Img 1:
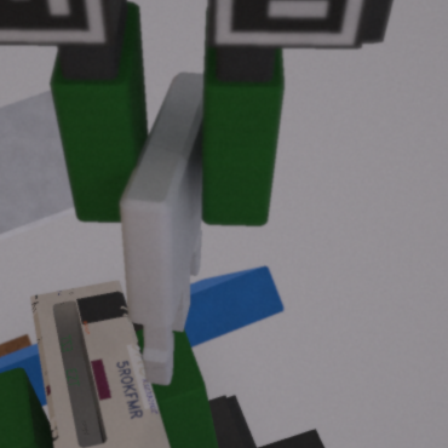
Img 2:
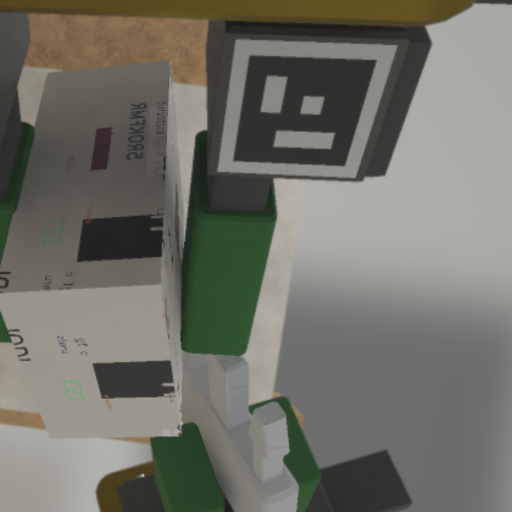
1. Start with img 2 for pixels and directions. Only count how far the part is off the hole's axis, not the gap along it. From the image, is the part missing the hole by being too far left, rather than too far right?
No
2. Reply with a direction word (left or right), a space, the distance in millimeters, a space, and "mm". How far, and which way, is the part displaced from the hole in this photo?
right 19.4 mm
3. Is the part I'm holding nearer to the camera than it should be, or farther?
It's nearer than it should be.
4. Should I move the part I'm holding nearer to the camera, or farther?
I should move it farther.
